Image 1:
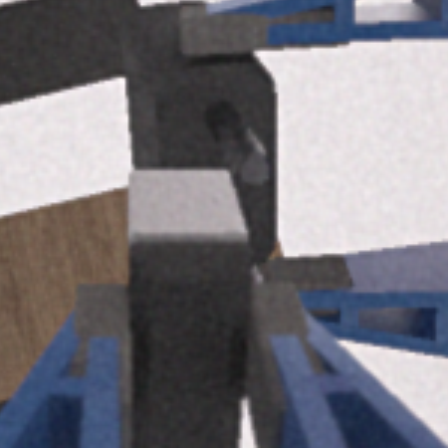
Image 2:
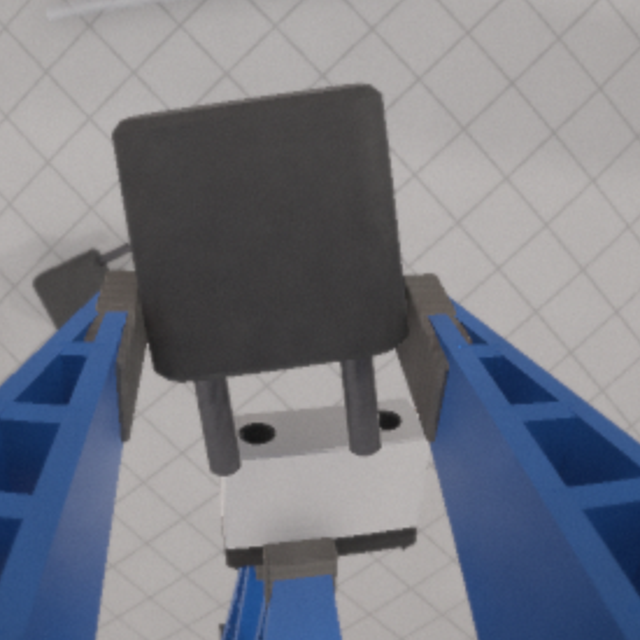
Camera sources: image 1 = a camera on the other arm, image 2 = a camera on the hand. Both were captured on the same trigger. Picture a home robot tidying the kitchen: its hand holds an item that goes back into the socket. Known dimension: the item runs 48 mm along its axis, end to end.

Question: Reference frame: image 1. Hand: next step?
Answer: Swing the item's back end 7° right and 8° away from the camera, pivoting on its leading end. Roll it 5° counterclockwise, as seen from its back end. Move the item 0.0104 m left and 0.0032 m away from the camera. Then guide it straight in.
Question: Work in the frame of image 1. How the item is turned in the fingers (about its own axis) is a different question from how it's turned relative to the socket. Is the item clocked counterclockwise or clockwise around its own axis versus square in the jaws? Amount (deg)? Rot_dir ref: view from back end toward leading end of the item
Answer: clockwise, 1°
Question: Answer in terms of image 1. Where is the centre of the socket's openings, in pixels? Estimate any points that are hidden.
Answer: x=176, y=288
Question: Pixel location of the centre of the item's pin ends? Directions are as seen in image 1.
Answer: x=255, y=242
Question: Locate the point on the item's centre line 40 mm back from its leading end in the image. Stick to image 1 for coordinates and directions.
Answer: x=185, y=112
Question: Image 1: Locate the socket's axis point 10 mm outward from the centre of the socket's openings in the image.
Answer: x=172, y=252
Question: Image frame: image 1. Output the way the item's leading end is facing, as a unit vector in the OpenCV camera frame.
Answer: [0.15, 0.45, -0.88]
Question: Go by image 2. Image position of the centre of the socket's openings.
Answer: x=321, y=427
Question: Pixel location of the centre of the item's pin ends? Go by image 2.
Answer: x=296, y=461
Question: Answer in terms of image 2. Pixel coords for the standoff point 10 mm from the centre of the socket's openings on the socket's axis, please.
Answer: x=322, y=369
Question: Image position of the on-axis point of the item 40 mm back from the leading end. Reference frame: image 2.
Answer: x=254, y=168
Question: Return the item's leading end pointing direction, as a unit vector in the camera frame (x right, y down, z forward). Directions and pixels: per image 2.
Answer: [0.15, 0.98, 0.12]
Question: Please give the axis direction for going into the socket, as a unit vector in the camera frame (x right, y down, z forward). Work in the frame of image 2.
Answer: [0.03, 0.96, 0.27]
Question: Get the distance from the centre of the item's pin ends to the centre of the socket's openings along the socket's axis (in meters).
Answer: 0.0016 m
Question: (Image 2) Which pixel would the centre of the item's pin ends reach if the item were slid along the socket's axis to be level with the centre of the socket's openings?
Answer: x=295, y=470
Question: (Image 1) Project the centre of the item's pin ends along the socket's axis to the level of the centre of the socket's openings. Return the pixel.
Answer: x=257, y=247
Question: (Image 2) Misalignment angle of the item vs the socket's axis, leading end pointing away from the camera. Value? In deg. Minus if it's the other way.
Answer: -8
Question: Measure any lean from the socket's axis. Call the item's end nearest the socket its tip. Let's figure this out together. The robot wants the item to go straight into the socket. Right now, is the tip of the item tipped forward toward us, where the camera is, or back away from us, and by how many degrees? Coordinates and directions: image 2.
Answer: Forward toward us, 8 degrees.
